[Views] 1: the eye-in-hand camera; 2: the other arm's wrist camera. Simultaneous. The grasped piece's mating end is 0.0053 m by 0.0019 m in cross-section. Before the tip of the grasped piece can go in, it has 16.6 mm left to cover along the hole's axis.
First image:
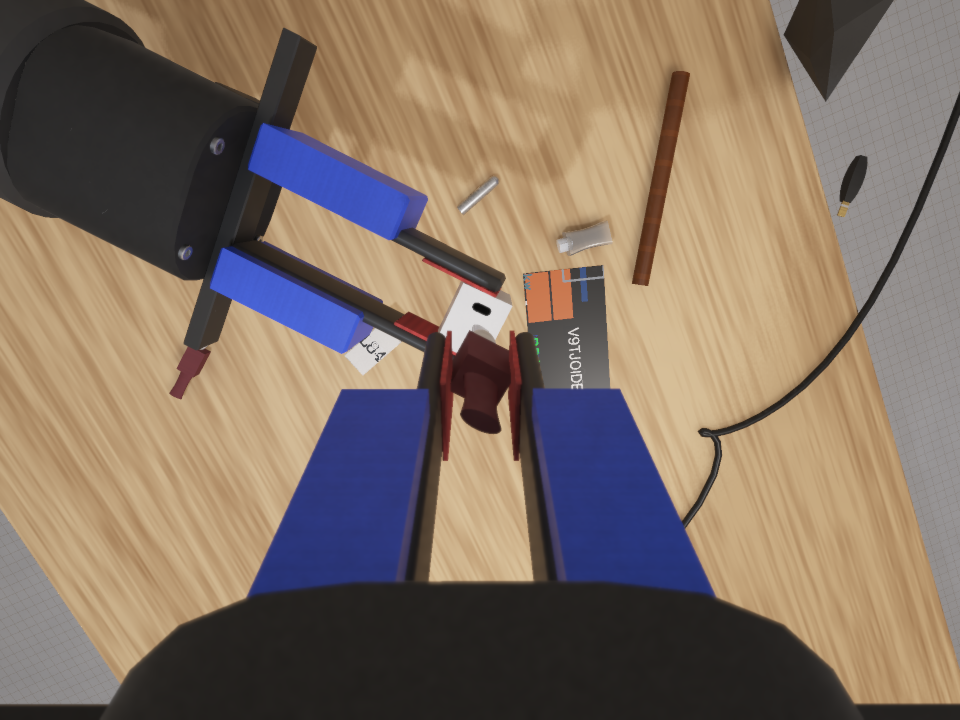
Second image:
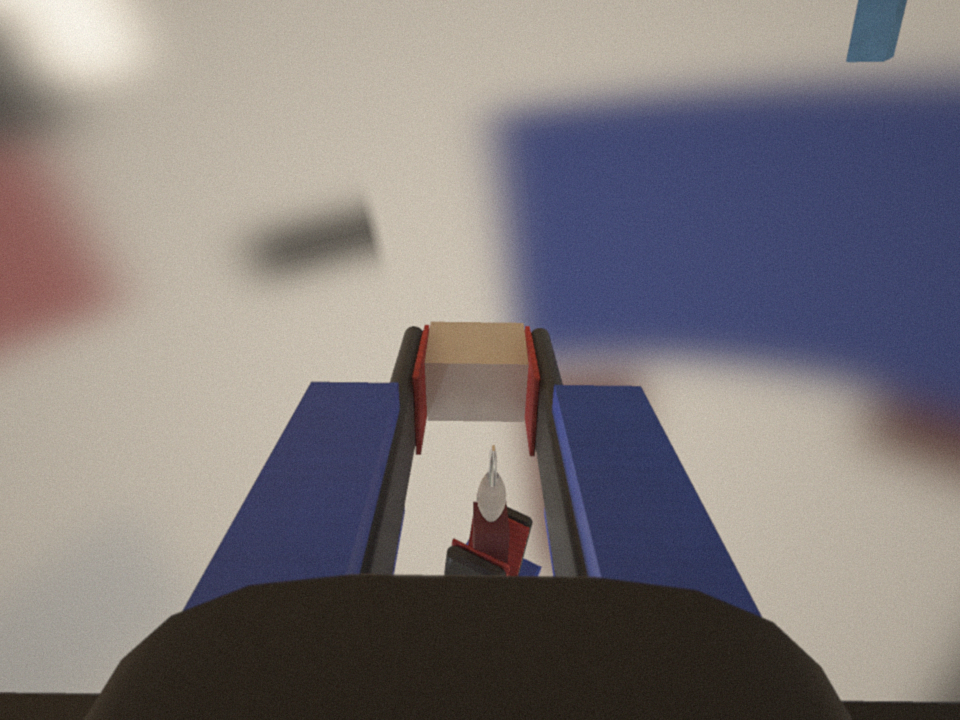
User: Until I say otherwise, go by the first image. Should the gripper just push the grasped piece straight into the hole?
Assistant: Not yet. Roll the grasped piece 3° counterclockwise, as seen from its tail end. Shift the grasped piece 1.2 mm toward the top of the picture. Then guide it straight in.
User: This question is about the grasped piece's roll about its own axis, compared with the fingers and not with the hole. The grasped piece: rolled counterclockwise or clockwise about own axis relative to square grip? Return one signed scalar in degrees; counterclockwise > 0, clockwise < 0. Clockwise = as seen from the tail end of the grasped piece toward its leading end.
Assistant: -28
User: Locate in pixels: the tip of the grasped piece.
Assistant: x=480, y=327
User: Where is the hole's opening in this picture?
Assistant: x=481, y=309
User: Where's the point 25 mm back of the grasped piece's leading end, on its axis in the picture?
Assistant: x=480, y=355
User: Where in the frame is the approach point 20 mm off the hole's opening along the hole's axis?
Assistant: x=481, y=326
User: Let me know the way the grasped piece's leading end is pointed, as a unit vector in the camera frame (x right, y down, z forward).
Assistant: [0.00, -0.34, 0.94]
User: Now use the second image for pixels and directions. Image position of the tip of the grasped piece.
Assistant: x=493, y=448
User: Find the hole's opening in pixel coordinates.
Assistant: x=500, y=397
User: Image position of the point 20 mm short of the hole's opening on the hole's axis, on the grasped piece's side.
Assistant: x=497, y=458
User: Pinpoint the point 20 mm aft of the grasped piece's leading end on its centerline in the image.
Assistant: x=491, y=501
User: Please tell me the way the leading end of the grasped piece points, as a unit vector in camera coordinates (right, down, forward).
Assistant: [0.01, -0.83, -0.56]
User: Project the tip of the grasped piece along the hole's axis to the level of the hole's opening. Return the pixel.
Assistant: x=495, y=397
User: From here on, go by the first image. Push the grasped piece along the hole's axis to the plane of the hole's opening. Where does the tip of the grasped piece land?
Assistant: x=480, y=312
